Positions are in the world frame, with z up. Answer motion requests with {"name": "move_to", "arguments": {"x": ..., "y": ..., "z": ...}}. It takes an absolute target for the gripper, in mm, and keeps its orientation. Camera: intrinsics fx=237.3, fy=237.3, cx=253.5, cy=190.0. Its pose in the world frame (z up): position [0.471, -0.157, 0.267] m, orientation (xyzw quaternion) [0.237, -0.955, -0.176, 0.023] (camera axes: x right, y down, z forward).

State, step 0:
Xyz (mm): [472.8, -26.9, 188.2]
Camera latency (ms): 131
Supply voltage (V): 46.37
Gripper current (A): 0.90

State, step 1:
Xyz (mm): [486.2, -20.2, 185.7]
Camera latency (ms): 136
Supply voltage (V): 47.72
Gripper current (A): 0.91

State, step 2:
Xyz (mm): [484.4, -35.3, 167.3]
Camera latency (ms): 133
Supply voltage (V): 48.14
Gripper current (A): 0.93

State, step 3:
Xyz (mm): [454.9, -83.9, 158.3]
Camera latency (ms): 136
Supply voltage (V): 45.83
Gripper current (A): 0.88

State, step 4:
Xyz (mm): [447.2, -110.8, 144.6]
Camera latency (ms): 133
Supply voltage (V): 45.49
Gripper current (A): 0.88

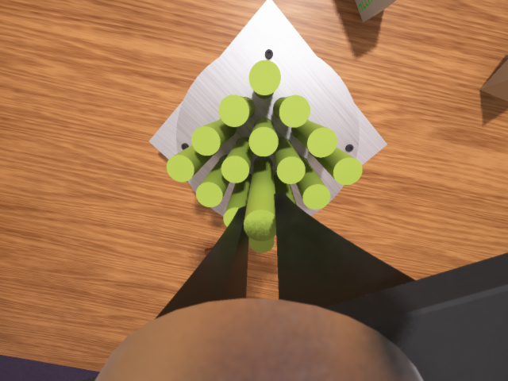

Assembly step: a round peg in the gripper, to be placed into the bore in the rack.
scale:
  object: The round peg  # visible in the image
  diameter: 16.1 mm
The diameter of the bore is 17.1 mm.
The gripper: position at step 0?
[472.8, -26.9, 188.2]
